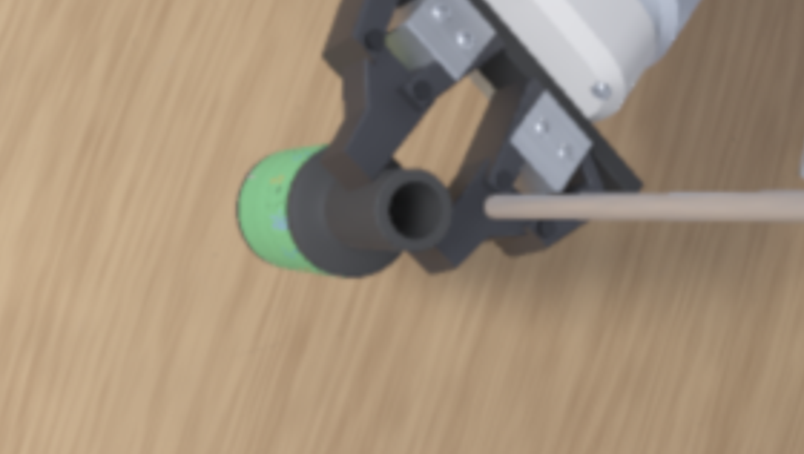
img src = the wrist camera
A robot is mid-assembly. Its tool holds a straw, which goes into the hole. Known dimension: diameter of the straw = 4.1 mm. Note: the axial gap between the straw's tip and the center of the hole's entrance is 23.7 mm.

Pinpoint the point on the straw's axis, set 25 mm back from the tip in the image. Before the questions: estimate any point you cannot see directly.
(562, 206)
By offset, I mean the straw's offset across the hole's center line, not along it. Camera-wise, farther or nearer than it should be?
Farther
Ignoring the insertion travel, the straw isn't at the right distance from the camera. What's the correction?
Bring it closer to the camera.
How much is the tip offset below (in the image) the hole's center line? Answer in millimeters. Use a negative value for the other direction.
-1
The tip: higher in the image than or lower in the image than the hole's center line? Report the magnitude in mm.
1 mm higher
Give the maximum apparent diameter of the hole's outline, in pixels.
59
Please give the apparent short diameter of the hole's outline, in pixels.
54
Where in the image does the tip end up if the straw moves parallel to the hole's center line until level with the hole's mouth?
(441, 206)
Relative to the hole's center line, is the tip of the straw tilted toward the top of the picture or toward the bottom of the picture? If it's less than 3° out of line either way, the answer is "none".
none
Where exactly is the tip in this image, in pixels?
(494, 206)
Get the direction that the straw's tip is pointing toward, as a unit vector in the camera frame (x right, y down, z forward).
[-0.51, 0.00, 0.86]
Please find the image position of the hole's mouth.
(415, 210)
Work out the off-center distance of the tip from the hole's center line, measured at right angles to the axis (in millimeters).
6
